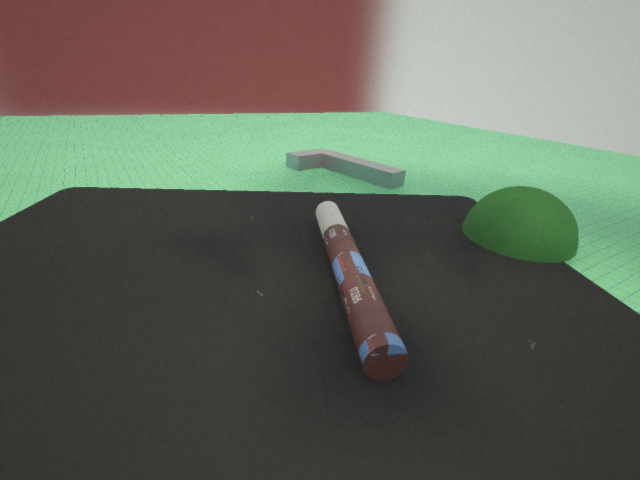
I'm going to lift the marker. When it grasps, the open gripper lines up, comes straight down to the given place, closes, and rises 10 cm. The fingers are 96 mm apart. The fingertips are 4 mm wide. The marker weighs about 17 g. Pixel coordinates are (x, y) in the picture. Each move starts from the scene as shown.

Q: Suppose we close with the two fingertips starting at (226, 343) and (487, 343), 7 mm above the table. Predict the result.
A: It's held firmly, and lifts cleanly.

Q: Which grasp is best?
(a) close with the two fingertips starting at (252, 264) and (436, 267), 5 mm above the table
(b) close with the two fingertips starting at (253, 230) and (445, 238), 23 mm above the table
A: (a)

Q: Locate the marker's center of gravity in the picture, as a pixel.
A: (346, 261)
